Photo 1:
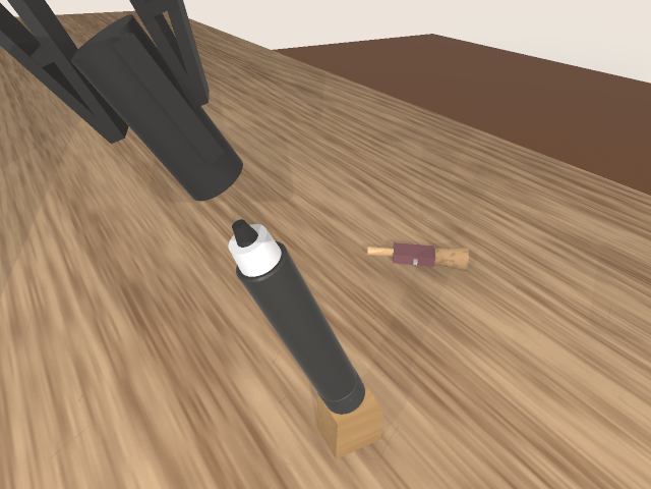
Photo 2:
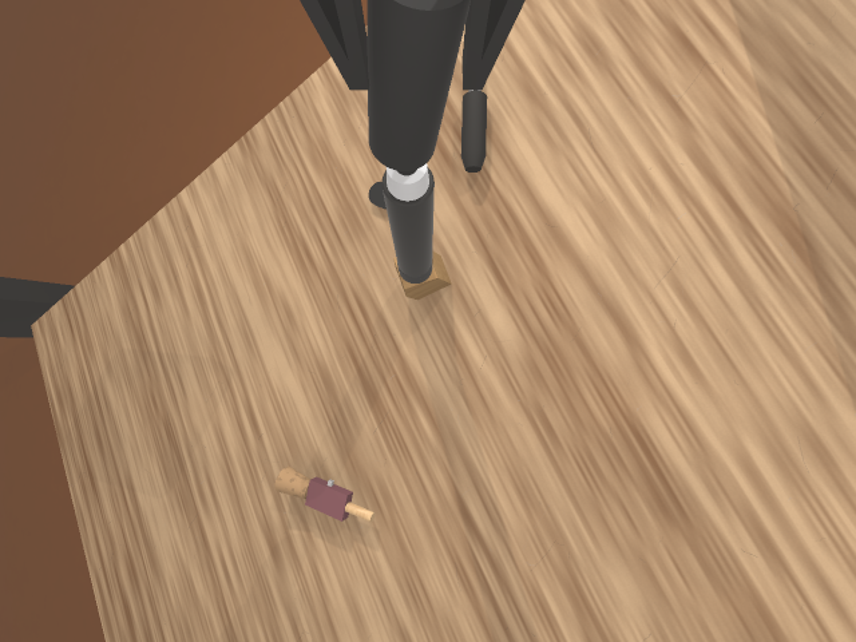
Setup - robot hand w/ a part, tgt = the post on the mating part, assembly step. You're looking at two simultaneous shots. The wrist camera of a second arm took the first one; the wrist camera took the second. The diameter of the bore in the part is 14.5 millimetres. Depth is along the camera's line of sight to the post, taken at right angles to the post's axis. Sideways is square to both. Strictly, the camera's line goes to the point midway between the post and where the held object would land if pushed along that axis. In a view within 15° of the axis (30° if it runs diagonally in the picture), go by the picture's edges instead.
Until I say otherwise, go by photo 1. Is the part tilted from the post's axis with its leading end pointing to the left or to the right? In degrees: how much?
Right, 7°
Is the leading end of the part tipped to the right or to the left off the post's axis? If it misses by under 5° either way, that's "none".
Right
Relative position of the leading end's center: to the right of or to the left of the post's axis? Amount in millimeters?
Right, 1.6 mm
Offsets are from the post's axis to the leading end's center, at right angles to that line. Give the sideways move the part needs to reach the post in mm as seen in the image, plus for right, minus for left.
-1.6 mm
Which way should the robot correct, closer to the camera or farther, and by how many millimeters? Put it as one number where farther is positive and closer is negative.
-4.7 mm
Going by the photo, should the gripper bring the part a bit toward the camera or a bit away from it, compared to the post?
A bit toward the camera, 4.7 mm.
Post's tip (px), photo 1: (238, 224)
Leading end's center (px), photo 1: (217, 179)
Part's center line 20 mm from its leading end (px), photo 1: (168, 119)
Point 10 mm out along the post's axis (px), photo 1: (221, 196)
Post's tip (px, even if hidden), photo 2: (405, 153)
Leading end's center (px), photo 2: (402, 141)
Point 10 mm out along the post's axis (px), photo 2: (403, 129)
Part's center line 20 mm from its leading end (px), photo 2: (409, 78)
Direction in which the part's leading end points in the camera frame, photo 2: [-0.13, 0.21, 0.97]
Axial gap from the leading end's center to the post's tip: 12.3 mm
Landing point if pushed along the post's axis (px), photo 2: (404, 170)
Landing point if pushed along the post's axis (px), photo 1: (238, 213)
